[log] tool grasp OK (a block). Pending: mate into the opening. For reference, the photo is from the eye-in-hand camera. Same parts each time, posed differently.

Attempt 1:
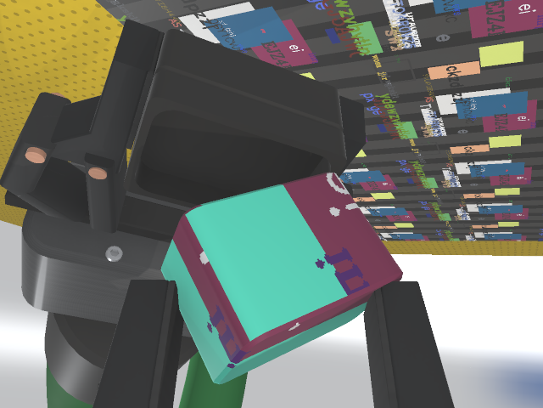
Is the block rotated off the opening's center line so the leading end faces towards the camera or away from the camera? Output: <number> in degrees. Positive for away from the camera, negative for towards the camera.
-11

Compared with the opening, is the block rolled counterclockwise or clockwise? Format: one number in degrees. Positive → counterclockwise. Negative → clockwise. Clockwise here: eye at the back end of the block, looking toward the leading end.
3

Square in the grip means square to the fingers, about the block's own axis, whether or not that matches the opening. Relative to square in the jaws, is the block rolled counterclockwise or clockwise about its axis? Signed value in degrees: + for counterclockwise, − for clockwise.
-24

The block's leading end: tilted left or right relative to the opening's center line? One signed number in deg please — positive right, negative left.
-30

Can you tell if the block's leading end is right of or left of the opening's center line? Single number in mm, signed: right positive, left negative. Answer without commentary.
4
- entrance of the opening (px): (231,174)

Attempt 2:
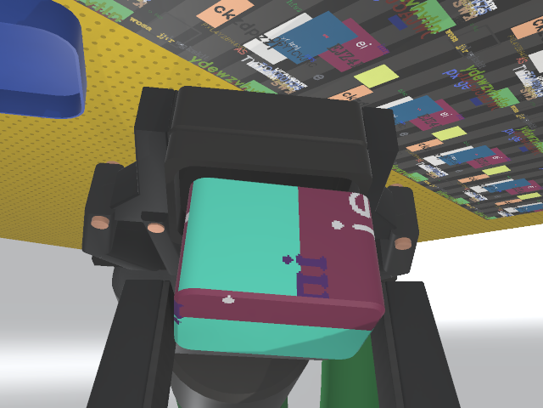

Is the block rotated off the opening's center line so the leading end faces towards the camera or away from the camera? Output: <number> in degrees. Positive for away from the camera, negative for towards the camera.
0

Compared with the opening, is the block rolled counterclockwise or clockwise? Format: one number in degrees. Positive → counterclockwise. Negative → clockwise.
-2

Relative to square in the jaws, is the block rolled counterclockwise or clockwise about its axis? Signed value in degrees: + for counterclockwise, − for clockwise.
-8

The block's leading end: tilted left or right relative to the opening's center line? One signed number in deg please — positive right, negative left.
0

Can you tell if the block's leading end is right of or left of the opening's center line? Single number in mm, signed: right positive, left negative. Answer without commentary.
2
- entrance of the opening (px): (263,211)
